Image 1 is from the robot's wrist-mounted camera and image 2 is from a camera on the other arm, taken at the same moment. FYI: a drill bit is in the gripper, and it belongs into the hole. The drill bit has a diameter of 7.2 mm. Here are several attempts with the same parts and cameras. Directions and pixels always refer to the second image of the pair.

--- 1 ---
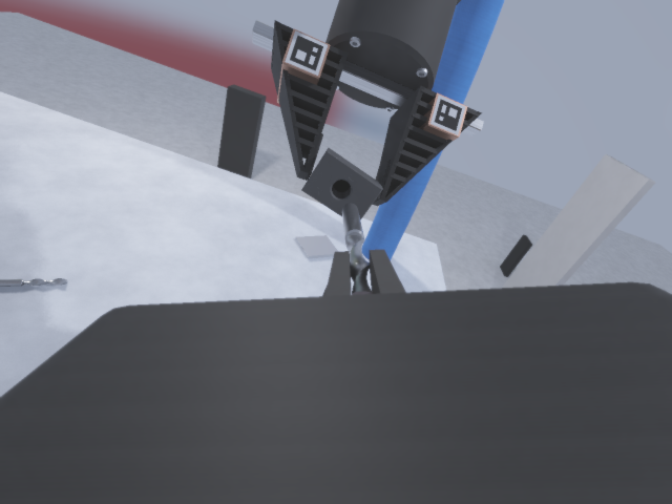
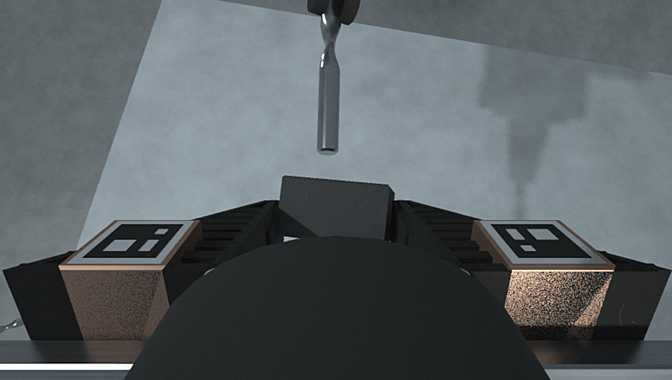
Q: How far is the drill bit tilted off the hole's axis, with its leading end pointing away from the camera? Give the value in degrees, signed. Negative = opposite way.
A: -5
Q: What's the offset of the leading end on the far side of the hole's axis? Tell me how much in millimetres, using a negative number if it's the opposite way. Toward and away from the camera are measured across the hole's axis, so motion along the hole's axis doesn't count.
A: 6
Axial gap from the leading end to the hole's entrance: 10 mm

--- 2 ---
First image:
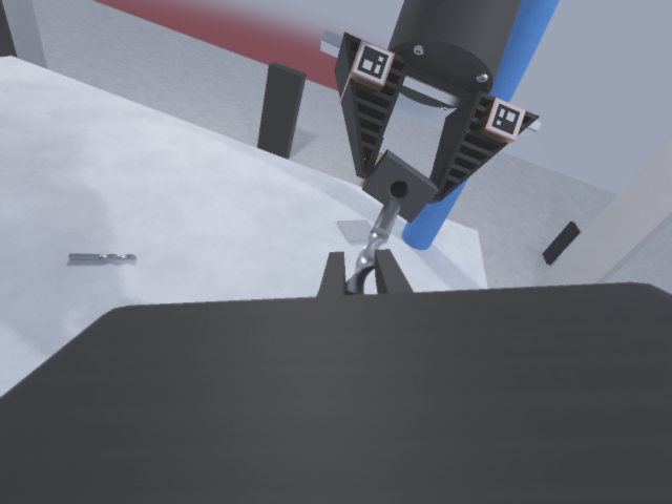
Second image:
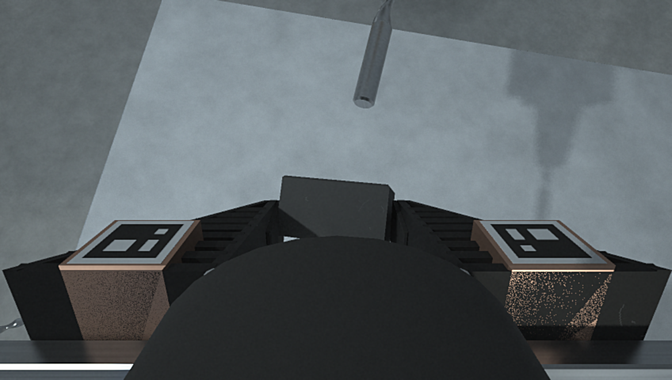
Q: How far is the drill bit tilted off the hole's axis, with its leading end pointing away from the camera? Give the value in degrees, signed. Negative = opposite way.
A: -9
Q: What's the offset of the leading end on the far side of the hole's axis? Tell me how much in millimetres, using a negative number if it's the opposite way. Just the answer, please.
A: 2
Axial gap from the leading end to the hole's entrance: 26 mm

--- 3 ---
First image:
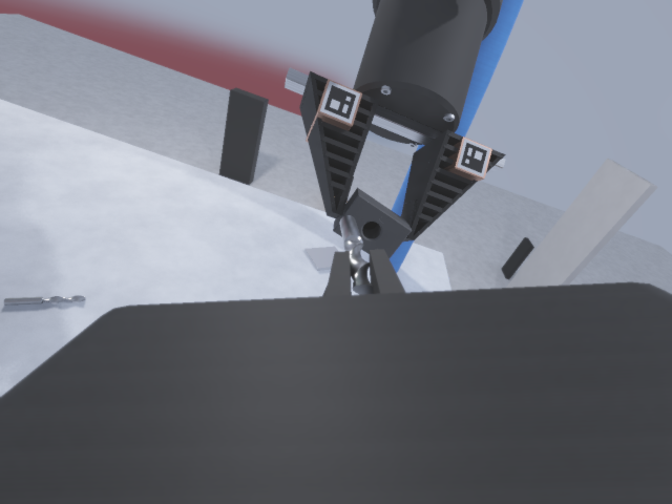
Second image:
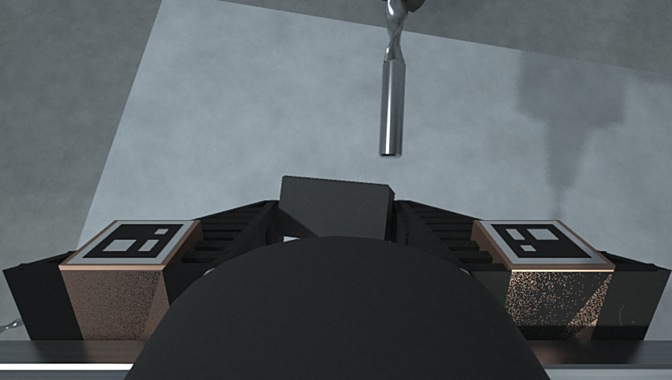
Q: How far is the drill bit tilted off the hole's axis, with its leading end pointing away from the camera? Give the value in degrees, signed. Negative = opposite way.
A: 2
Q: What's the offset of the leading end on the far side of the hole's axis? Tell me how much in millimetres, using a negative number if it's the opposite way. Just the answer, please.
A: -1
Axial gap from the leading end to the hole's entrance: 9 mm

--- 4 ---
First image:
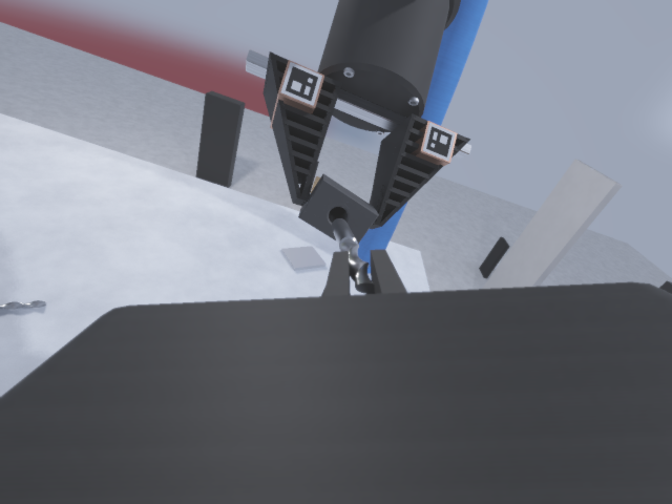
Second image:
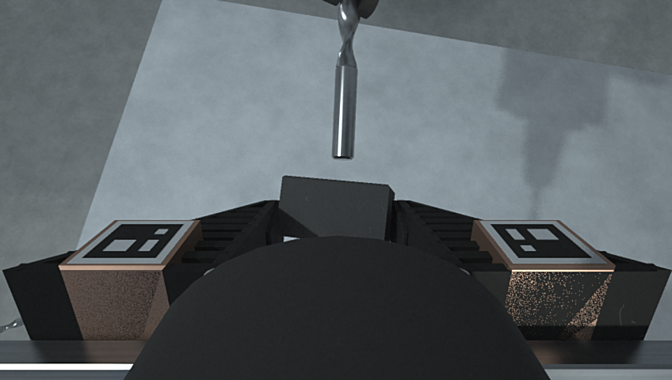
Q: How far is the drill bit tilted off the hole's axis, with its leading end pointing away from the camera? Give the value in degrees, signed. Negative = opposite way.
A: 2
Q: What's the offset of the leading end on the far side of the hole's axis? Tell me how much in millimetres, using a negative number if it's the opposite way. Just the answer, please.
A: 2
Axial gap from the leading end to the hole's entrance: 8 mm

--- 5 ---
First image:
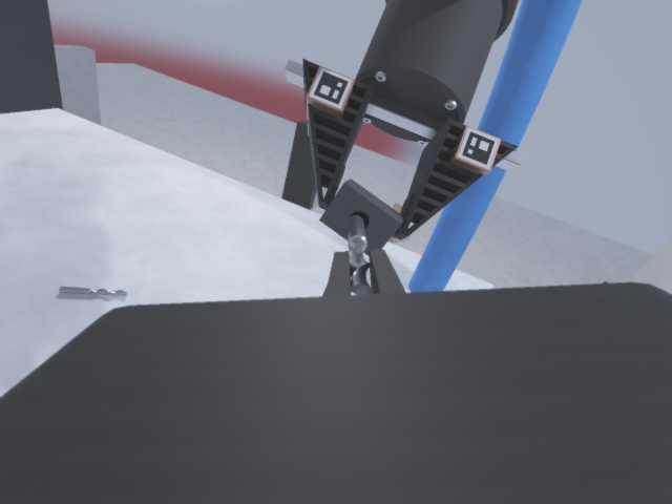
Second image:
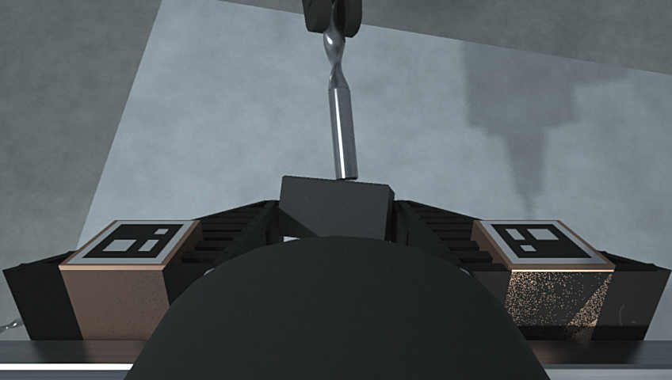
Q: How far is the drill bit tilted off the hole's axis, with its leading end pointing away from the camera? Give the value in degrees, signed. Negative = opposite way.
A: -1
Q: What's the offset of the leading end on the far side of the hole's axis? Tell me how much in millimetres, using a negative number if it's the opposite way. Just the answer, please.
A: 1
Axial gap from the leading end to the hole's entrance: 1 mm

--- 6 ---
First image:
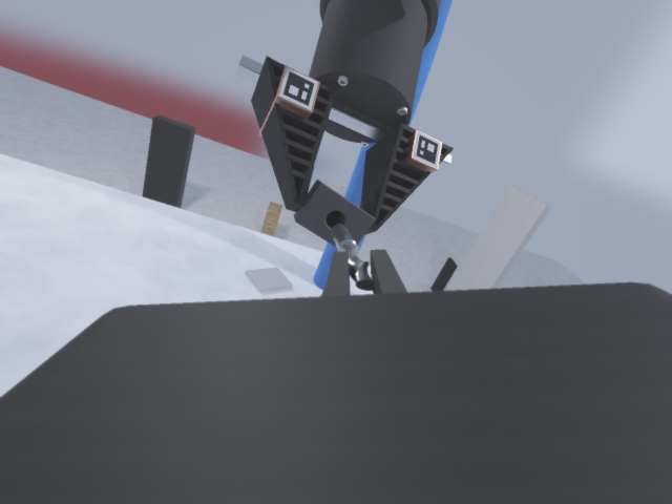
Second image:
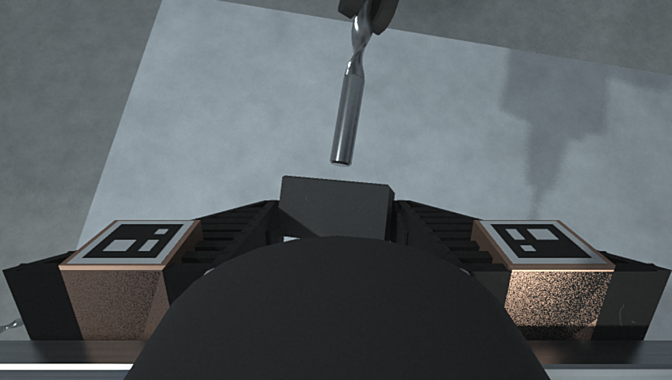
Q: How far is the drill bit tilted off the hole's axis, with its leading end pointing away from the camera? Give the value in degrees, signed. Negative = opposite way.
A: -1
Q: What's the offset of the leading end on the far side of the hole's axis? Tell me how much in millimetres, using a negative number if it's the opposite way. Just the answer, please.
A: 3
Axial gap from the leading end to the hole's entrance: 6 mm
